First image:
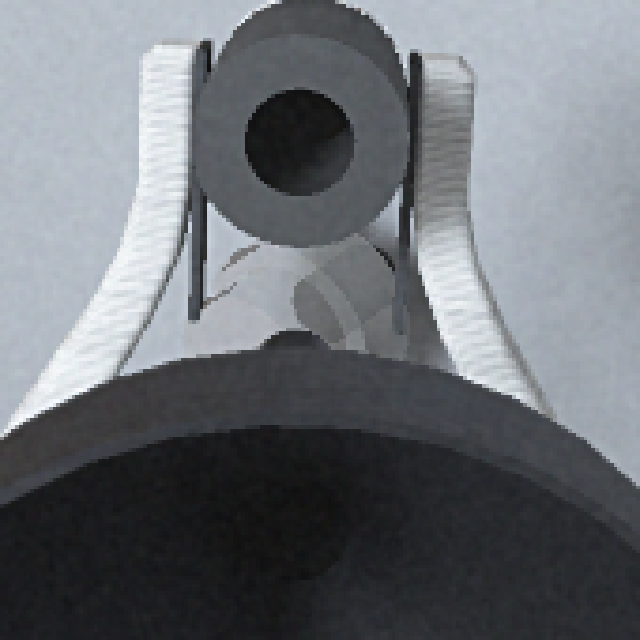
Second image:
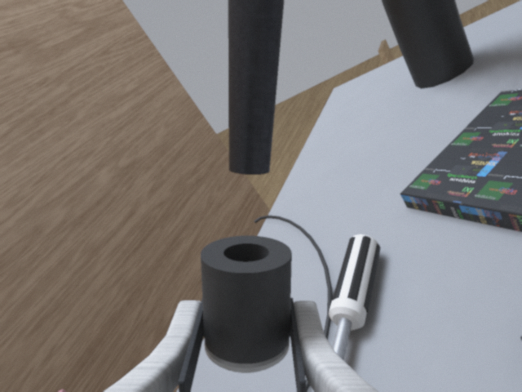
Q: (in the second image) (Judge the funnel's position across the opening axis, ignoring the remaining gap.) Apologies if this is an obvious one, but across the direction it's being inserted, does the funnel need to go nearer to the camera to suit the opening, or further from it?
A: further
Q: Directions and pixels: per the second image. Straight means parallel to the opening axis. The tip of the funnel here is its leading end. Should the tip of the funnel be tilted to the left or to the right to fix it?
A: The tip should be tilted to the right.
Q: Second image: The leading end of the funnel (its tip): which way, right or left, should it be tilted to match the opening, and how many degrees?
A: Right, 2.7°
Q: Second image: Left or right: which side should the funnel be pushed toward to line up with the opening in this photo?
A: left
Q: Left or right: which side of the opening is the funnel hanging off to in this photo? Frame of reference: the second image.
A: right
